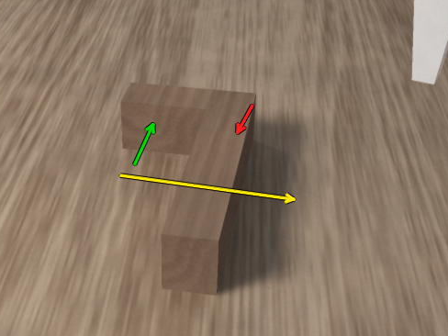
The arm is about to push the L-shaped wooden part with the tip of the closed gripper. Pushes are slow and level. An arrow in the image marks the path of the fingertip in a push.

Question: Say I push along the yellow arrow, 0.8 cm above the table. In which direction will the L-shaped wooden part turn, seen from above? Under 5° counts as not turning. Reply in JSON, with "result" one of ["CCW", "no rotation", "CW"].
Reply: {"result": "CCW"}
